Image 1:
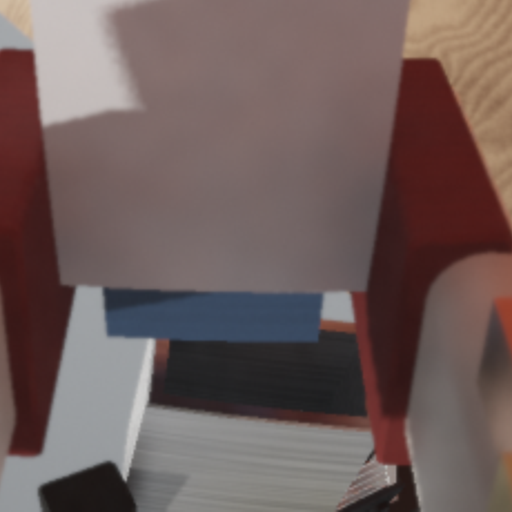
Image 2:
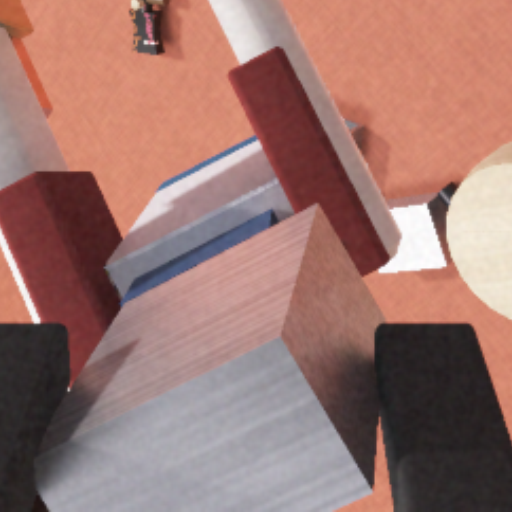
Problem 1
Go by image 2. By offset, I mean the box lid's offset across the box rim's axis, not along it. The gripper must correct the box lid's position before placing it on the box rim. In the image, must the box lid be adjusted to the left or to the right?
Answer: To the left

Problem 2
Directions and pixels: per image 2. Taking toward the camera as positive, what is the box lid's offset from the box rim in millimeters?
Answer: 4.0 mm

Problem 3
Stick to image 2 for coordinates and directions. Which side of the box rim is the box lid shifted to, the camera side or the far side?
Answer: The camera side, 4.0 mm.

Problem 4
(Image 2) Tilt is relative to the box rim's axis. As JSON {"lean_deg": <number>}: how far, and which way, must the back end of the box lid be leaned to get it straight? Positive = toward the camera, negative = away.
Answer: {"lean_deg": 8.4}

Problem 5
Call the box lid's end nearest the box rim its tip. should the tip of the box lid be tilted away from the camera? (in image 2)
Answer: yes

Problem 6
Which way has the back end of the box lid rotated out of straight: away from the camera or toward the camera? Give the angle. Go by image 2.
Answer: Away from the camera, 8.4°

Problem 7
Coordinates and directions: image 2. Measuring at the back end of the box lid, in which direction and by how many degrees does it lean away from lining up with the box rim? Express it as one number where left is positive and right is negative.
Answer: +4.2°

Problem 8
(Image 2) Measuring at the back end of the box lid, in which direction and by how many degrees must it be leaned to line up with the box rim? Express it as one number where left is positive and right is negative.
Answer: -4.2°

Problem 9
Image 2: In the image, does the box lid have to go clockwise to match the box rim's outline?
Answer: Yes.

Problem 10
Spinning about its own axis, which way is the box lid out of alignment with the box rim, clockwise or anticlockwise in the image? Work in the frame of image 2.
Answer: It's out anticlockwise.

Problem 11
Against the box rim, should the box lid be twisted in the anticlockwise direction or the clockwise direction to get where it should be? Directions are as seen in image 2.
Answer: clockwise

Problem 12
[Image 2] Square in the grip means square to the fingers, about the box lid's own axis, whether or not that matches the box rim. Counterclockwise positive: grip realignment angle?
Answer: -30.5°

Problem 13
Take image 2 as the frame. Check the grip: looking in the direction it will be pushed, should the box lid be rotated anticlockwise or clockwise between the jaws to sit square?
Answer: It should be rotated clockwise between the jaws.
